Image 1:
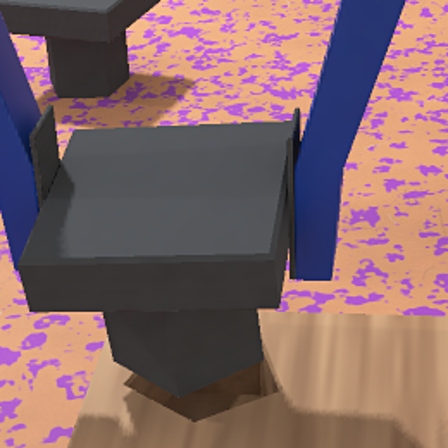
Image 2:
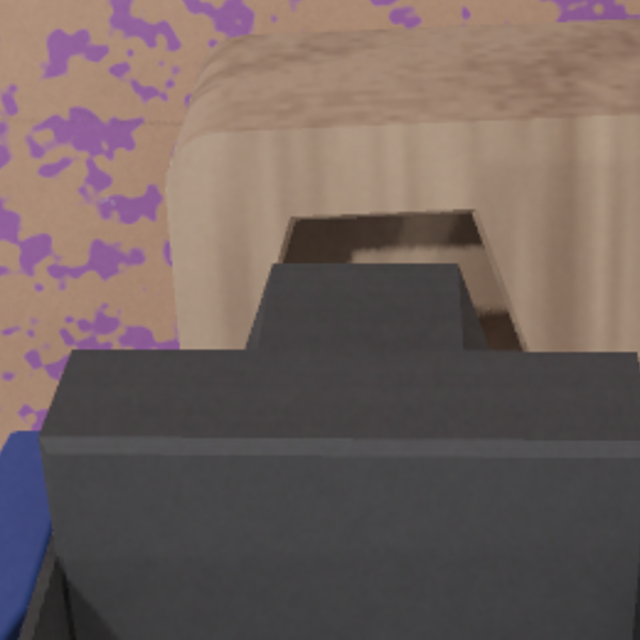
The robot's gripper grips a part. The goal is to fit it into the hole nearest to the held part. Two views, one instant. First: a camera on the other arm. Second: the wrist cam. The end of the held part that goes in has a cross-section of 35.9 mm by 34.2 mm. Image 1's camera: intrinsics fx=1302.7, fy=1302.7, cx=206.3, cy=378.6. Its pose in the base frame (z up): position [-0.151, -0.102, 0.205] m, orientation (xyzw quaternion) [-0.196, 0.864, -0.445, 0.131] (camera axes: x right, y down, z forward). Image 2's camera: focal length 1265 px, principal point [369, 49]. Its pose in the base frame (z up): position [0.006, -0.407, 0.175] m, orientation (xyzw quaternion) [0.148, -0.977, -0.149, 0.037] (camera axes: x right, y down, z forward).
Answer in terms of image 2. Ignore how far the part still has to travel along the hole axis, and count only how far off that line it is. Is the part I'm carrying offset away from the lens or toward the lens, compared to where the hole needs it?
It's offset away from the lens.
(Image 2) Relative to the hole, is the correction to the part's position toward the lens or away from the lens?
Toward the lens
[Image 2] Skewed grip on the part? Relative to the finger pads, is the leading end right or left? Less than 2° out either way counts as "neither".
Right
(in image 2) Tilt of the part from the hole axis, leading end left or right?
Right
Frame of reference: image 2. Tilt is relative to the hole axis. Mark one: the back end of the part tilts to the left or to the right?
left
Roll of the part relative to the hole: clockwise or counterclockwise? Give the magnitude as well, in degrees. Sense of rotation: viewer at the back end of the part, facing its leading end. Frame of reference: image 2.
Clockwise, 1°
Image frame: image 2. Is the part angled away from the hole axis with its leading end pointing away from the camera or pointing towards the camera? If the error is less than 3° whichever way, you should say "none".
Towards
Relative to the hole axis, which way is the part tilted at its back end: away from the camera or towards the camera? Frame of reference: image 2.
Away
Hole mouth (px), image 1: [205, 372]
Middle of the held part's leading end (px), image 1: [191, 344]
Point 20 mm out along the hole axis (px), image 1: [201, 301]
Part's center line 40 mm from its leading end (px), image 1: [166, 202]
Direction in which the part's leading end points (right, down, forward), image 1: [0.13, 0.75, 0.65]
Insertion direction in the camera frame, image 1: [0.05, 0.82, 0.57]
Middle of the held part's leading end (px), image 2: [367, 366]
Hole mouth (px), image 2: [387, 326]
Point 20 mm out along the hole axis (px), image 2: [394, 415]
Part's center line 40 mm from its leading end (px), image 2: [354, 633]
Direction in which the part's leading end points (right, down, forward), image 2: [0.03, -0.41, 0.91]
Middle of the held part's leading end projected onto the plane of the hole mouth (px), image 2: [365, 332]
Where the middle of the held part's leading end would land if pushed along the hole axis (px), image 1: [193, 373]
